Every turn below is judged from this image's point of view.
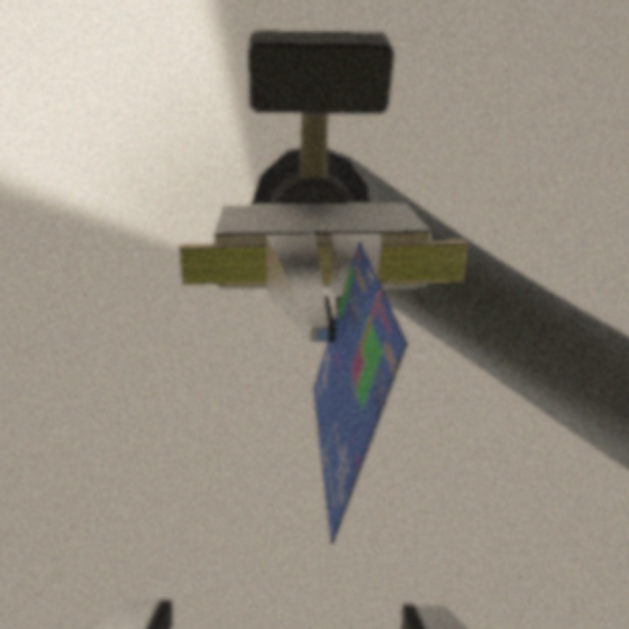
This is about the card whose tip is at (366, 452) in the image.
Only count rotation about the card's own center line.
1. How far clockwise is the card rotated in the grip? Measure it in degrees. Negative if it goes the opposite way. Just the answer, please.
15
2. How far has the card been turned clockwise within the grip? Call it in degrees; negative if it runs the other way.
15
